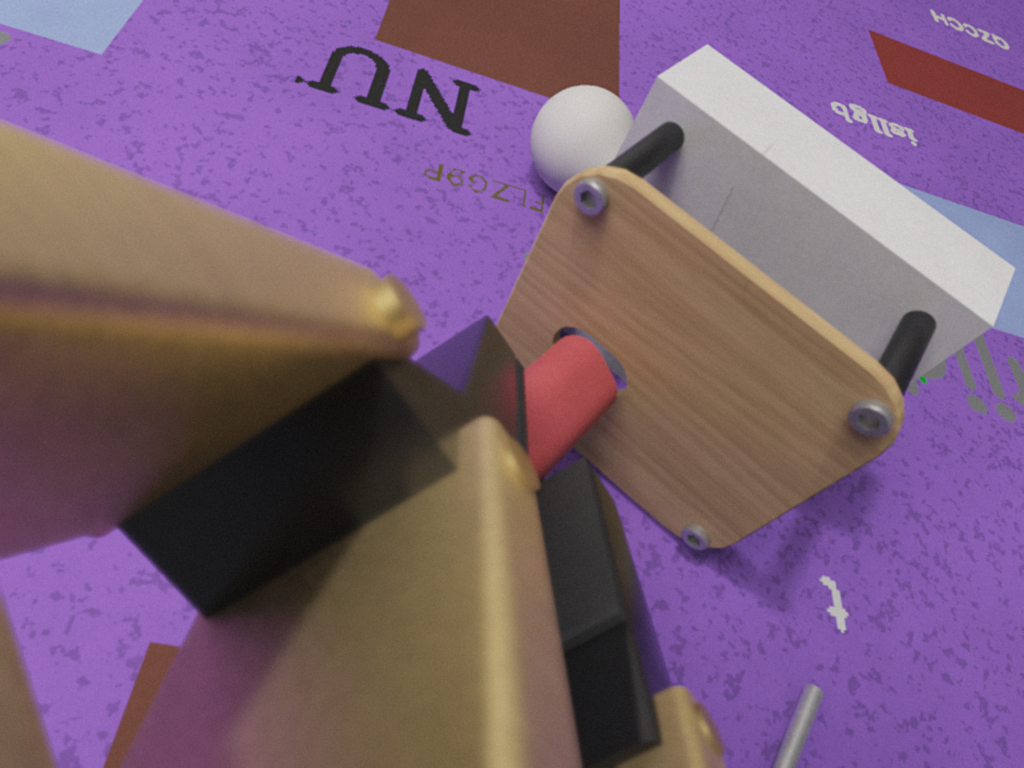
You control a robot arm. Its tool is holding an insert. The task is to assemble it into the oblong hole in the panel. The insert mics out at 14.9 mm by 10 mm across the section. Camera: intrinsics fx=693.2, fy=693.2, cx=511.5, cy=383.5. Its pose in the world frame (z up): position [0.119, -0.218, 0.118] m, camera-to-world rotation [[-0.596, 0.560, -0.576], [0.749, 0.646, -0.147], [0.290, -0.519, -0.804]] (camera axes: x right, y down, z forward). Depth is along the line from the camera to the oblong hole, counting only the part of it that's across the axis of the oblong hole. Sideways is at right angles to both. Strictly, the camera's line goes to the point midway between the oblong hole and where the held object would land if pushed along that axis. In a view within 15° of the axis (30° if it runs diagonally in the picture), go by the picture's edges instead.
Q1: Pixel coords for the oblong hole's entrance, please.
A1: x=588, y=362
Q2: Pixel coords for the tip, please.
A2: x=585, y=373
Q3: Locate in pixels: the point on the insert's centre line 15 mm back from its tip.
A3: x=539, y=417
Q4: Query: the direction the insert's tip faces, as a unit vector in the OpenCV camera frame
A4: [0.57, -0.49, 0.67]
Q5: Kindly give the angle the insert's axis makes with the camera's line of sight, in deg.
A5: 43.1 deg
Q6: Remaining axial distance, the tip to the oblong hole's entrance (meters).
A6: 0.002 m
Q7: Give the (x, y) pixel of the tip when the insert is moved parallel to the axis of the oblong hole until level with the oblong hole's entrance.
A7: x=592, y=365
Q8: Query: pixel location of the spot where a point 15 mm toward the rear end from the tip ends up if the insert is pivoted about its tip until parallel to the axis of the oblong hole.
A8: x=536, y=423
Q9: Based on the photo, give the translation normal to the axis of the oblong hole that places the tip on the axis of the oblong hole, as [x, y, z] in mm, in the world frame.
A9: [0.0, -0.9, 0.0]
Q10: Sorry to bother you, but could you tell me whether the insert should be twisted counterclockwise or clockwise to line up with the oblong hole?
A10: Counterclockwise
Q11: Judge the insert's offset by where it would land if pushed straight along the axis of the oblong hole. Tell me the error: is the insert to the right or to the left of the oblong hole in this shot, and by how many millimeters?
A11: To the right, 1 millimeter
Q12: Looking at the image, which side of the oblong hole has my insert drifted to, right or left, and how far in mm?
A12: Right, 1 mm
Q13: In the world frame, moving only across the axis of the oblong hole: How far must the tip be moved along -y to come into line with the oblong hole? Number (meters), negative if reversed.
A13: 0.001
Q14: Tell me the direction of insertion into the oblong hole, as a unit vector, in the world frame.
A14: [-1.00, 0.00, 0.00]
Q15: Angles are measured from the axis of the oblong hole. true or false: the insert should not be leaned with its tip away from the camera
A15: true
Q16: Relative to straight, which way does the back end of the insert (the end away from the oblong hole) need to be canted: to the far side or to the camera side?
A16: Far side
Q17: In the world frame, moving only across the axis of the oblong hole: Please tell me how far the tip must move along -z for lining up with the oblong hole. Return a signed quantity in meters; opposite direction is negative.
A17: 0.000
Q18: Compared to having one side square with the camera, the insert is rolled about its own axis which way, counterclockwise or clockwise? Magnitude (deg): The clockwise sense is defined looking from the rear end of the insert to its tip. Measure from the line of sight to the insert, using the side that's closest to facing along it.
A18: clockwise, 21.4 deg
